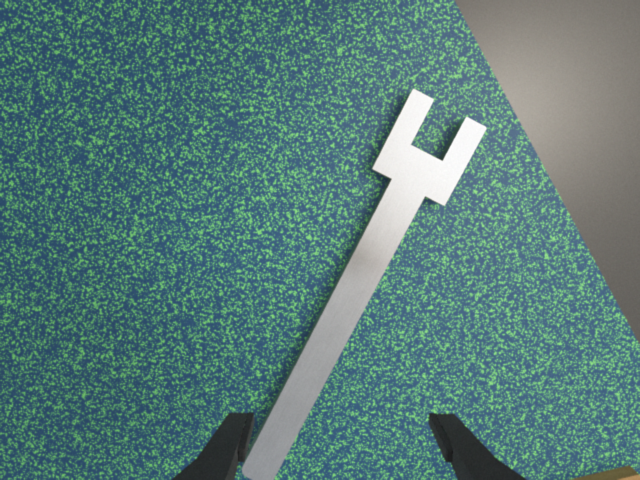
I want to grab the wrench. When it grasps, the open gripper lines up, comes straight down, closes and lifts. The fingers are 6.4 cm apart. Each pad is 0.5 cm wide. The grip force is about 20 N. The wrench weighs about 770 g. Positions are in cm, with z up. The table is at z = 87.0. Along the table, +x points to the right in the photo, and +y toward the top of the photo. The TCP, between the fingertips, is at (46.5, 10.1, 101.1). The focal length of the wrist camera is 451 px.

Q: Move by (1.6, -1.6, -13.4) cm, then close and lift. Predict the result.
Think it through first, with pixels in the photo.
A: Open fingertips: (305, 330) and (401, 331)
Their height above the table: 0.7 cm
Way in: clear.
The fingers overlap it by 0.7 cm from their tips.
Width at the pads: 2.6 cm
Once gripped, the pads press on it about 20° from head-on.
Weight: about 770 g
Center of mass: (354, 285), 3.4 cm horizontally from the middle of where it's gripped
That's more twist than the pads can resist.
Answer: It swings in the fingers, since they grip too far from its center of mass.

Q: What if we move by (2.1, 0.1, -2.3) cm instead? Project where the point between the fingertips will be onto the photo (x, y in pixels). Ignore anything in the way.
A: (388, 384)

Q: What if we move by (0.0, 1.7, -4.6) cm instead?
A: (336, 329)

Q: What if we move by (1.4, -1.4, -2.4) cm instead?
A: (371, 417)

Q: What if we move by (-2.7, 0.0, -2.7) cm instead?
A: (274, 384)

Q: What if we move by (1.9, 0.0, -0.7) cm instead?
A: (389, 407)

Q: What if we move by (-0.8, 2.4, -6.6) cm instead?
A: (317, 302)
